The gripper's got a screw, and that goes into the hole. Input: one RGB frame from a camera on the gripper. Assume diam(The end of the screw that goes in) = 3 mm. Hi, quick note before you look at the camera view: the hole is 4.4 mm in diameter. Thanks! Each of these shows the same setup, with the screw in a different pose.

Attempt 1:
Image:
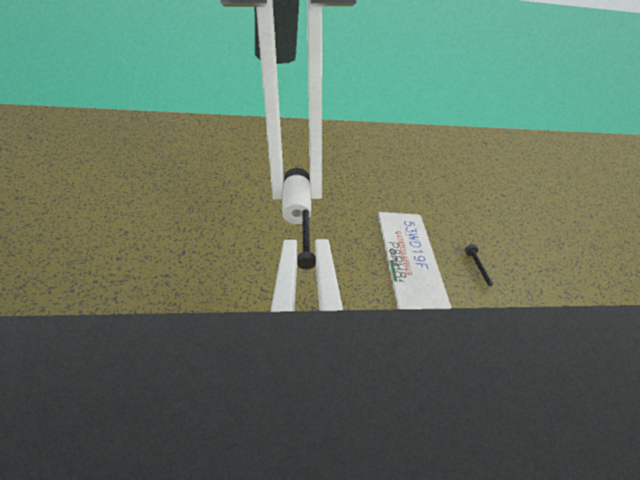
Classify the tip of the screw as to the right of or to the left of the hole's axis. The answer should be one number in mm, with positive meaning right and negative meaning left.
4
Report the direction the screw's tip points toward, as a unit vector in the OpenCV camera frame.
[-0.03, -0.73, 0.68]

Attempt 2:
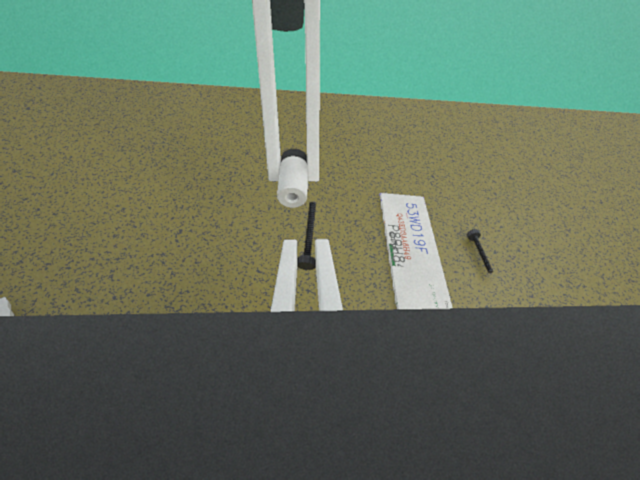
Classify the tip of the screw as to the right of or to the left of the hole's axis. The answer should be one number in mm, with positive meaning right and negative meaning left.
8
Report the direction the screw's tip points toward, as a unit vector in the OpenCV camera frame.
[0.08, -0.88, 0.47]

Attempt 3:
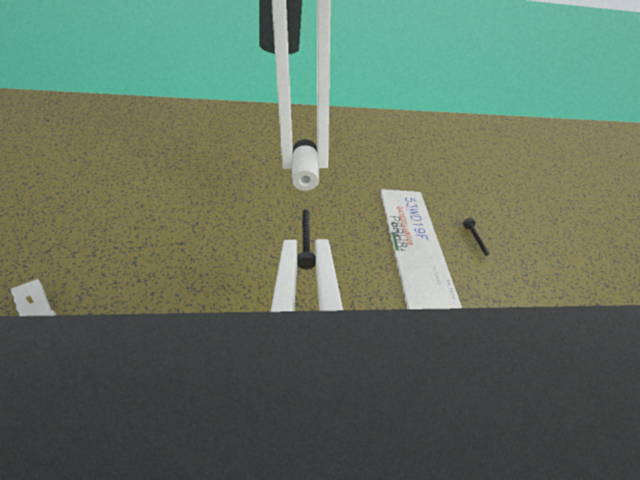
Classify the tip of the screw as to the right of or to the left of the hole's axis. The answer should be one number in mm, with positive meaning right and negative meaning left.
0
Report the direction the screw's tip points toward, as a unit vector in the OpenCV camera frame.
[-0.03, -0.73, 0.68]
